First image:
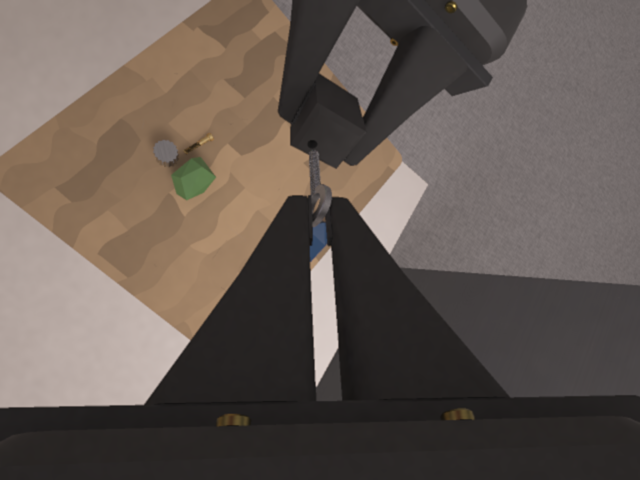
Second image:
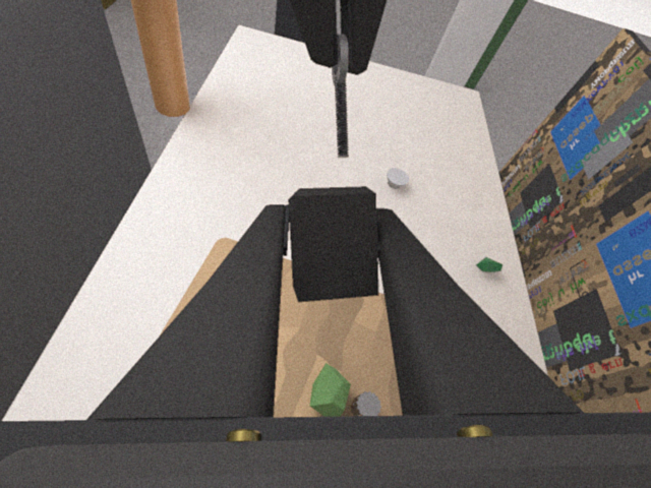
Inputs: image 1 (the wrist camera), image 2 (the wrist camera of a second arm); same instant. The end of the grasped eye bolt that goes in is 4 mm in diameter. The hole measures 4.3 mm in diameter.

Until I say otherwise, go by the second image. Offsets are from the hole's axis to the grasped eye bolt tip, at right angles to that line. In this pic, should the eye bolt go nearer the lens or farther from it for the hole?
Farther
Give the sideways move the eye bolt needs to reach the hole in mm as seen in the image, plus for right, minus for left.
-1 mm
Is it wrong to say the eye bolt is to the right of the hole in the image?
No
